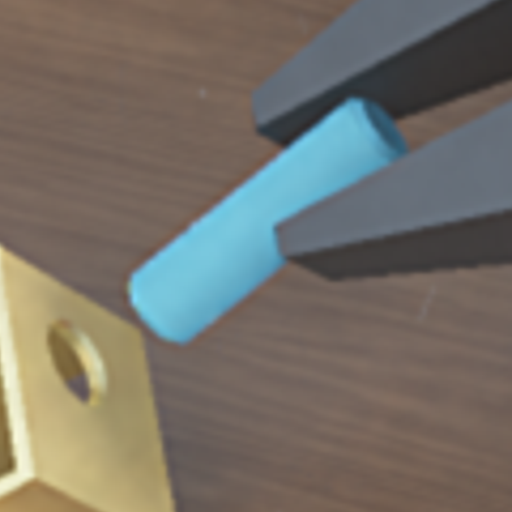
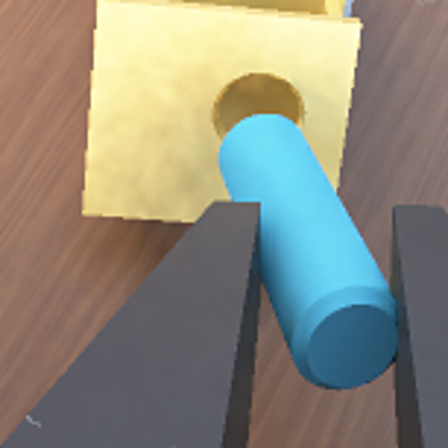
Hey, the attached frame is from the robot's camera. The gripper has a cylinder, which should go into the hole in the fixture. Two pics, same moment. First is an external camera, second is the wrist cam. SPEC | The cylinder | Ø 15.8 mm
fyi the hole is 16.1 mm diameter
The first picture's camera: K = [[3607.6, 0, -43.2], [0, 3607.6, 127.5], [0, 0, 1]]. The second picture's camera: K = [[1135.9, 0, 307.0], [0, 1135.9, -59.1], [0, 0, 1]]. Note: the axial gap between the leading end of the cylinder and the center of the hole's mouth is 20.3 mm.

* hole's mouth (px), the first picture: (77, 362)
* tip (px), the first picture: (154, 313)
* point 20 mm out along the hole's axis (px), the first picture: (162, 317)
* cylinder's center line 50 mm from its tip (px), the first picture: (357, 150)
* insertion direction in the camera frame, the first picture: [-0.77, 0.44, 0.46]
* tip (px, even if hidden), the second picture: (260, 150)
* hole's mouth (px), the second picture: (258, 115)
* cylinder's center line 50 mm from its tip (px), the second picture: (338, 316)
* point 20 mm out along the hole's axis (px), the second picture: (261, 165)
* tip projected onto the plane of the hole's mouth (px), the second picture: (258, 100)
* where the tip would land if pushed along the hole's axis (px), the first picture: (67, 358)

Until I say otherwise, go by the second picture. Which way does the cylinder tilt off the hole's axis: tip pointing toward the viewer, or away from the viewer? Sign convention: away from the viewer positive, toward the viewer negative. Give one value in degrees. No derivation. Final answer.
1

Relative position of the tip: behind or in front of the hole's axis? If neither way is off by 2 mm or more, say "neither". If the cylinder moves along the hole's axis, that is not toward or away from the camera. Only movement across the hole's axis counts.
in front

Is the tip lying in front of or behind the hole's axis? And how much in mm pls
in front, 3.1 mm

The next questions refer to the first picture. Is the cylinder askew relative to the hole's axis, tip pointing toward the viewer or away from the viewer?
toward
